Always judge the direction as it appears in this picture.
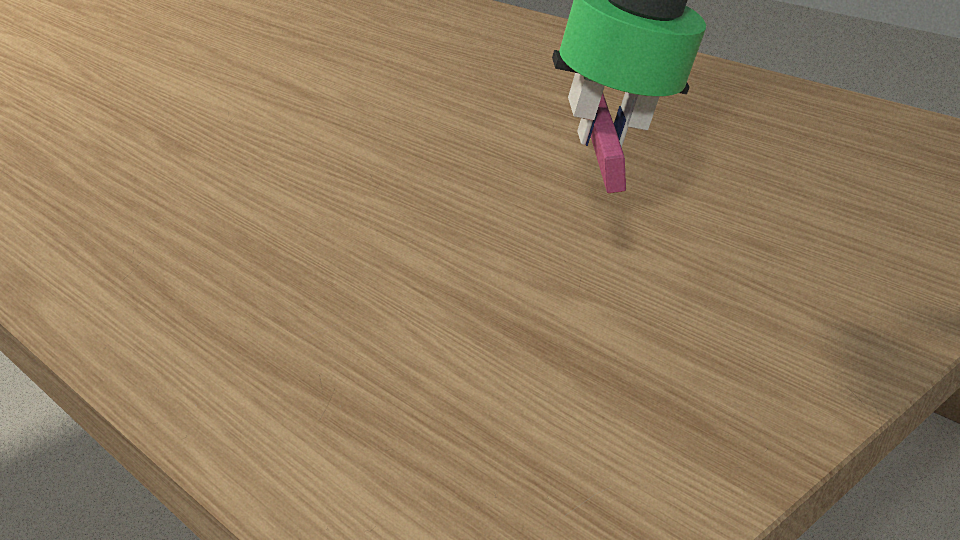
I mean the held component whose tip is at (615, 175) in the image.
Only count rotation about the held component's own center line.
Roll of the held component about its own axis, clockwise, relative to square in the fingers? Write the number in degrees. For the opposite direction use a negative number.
-20
